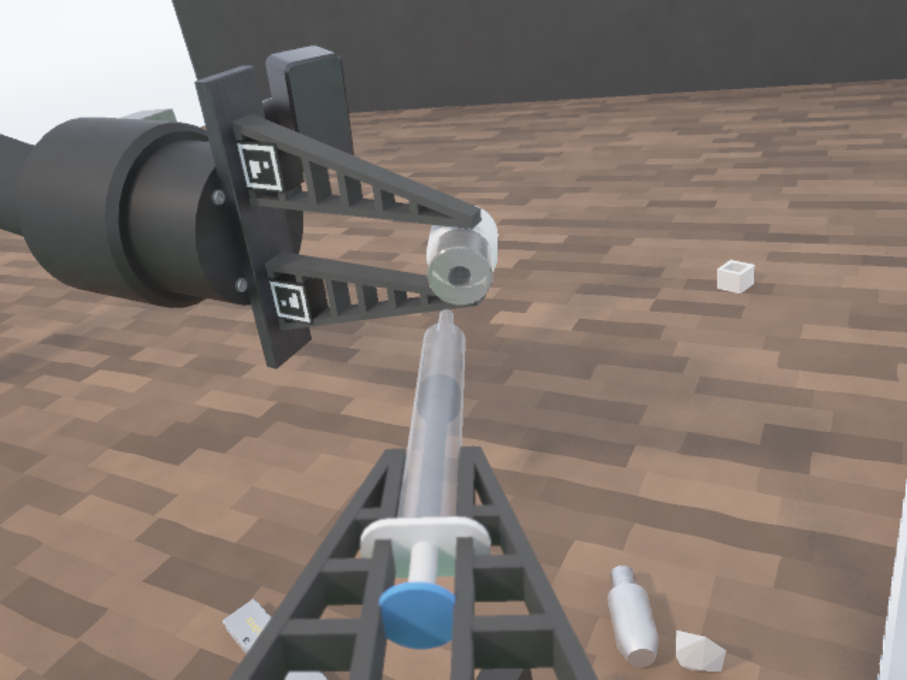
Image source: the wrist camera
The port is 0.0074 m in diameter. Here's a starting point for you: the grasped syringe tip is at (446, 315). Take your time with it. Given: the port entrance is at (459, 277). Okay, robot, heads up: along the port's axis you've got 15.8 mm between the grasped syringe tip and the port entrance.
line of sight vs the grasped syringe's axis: 26°
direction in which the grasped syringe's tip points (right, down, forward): [0.03, -0.48, 0.88]
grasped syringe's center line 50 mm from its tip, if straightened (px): (433, 422)
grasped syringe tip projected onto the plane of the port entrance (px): (449, 290)
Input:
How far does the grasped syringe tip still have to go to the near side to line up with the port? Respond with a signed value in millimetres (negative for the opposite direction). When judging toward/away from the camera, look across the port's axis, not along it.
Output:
4.9
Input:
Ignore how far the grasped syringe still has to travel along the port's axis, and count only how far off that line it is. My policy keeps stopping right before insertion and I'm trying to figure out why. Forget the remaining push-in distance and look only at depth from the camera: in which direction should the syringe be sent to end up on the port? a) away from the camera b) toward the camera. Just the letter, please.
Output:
b
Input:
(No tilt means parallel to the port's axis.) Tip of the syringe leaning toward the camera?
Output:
No
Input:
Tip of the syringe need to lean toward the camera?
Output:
Yes
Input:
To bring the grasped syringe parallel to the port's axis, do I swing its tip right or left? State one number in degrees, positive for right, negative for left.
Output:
1
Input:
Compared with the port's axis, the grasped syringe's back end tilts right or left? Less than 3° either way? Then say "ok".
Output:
ok
